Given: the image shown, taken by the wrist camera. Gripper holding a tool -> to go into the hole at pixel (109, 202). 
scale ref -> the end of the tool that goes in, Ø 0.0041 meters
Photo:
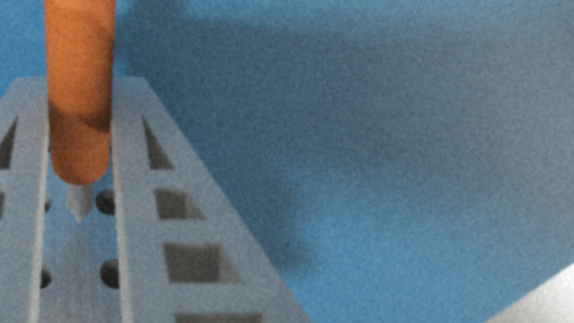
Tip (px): (79, 221)
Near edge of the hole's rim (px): (107, 215)
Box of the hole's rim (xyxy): [95, 189, 123, 215]
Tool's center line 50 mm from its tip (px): (79, 25)
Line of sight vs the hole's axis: 31 deg
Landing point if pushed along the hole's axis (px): (79, 225)

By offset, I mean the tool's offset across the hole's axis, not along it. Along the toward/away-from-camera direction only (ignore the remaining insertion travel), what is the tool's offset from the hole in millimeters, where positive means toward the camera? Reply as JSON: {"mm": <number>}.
{"mm": 5.0}

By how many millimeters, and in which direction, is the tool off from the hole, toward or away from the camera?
5.0 mm toward the camera

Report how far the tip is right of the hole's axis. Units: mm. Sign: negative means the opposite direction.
-4.2

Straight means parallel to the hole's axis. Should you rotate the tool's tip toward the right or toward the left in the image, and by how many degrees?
Toward the left, 3°

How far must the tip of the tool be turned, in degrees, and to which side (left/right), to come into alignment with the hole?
3 degrees, left

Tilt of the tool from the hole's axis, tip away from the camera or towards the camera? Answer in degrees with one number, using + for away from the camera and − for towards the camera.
4

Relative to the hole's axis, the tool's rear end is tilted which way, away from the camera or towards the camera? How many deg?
Towards, 4 deg
